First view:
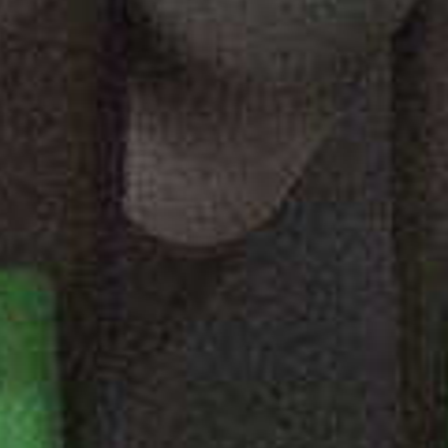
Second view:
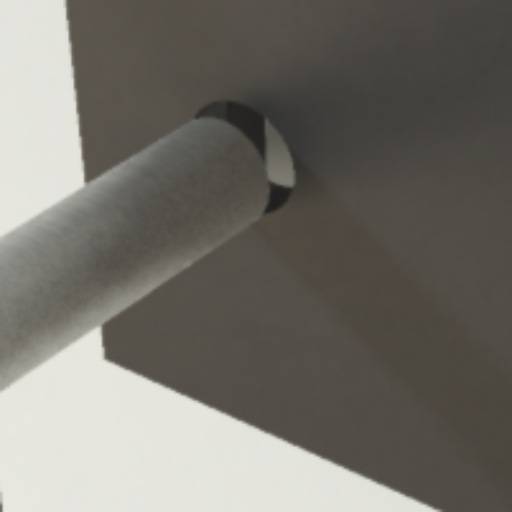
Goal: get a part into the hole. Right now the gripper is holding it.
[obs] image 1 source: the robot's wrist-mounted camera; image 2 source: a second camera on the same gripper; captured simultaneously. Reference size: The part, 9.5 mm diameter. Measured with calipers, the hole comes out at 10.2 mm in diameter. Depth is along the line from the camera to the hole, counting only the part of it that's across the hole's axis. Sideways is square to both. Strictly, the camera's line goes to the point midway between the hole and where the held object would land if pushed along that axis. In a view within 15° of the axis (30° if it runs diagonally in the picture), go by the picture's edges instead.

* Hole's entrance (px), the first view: [199, 154]
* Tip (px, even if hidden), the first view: [198, 149]
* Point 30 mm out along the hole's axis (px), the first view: [185, 58]
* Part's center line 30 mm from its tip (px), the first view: [237, 50]
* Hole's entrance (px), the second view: [241, 158]
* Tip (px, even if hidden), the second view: [224, 169]
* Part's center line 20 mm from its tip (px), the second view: [55, 278]
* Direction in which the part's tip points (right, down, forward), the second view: [0.73, -0.46, 0.50]
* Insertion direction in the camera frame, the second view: [0.72, -0.52, 0.46]
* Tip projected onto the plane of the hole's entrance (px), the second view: [241, 158]
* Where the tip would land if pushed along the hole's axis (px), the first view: [199, 154]

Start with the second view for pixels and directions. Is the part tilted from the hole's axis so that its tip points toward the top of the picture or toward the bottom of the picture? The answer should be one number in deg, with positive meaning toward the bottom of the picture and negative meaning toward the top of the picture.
3

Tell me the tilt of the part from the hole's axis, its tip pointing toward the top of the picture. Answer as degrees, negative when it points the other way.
-3

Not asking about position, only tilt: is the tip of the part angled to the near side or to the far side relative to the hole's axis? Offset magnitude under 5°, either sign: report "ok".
ok

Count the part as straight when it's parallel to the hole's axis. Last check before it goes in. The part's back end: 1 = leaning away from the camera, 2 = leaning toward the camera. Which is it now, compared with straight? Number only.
2
